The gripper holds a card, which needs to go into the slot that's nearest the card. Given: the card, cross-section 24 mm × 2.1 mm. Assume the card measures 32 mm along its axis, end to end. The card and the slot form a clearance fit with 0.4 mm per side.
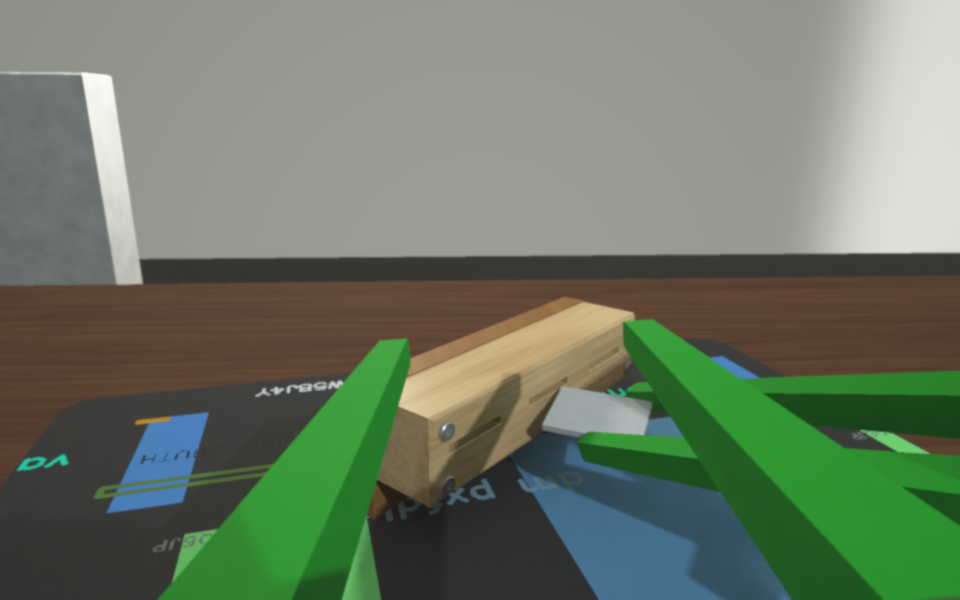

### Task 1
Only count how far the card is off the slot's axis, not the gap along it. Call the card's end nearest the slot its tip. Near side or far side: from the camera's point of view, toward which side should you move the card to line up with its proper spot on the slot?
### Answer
Far side

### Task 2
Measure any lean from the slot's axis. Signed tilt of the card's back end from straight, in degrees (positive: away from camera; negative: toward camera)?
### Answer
+14.4°

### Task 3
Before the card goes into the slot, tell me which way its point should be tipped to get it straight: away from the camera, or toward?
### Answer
Away

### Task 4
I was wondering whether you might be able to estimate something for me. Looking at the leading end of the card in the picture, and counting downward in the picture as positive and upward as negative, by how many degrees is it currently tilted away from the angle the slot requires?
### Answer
+7.7°

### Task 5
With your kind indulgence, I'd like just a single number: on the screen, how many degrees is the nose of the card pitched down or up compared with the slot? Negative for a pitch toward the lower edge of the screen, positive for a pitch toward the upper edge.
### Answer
-7.7°

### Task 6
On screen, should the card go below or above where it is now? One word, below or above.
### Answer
above
